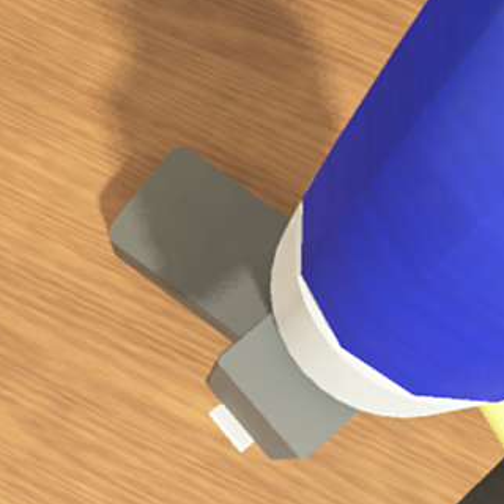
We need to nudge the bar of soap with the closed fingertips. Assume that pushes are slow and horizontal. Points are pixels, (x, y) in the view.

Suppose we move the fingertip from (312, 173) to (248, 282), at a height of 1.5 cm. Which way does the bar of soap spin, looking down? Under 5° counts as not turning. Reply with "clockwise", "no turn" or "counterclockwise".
clockwise
